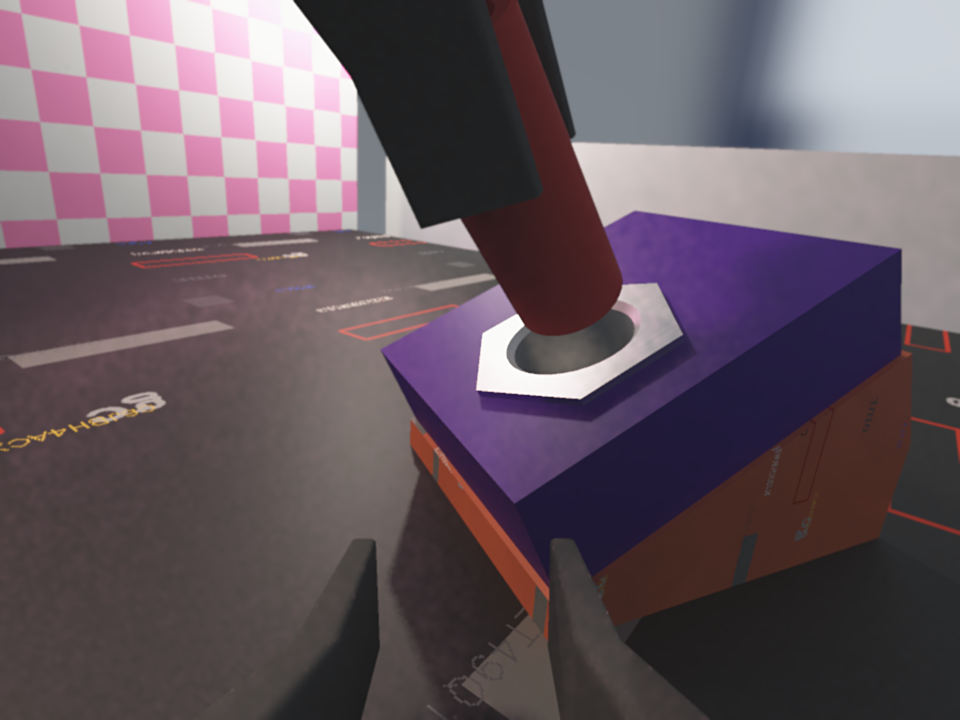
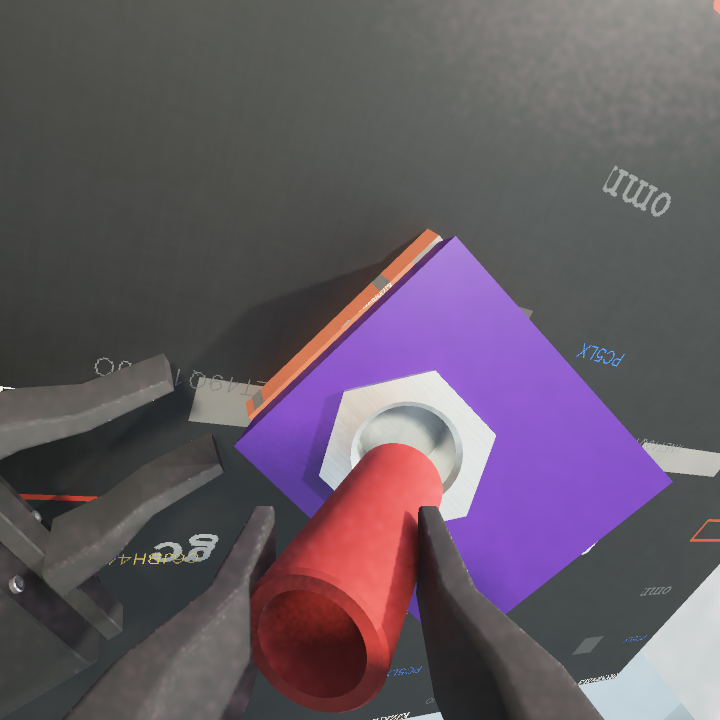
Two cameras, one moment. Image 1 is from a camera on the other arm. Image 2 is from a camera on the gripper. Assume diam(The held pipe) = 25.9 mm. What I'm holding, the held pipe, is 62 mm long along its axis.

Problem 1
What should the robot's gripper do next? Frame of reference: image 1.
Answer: Tilt the held pipe's back end 7° to the right and 16° further from the camera, pivoting on its leading end. Shift the held pipe 2 mm to the left and 5 mm further from the camera. Then push it straight in.
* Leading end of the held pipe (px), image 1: [568, 293]
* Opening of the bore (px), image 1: [570, 334]
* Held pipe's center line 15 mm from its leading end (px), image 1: [545, 247]
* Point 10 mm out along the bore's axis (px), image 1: [559, 300]
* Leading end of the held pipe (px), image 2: [397, 486]
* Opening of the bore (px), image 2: [406, 455]
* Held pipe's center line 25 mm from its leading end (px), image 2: [373, 529]
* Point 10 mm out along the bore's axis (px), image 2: [410, 469]
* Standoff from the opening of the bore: 13 mm
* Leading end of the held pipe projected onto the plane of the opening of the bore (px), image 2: [394, 467]
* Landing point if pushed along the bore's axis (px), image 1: [583, 340]
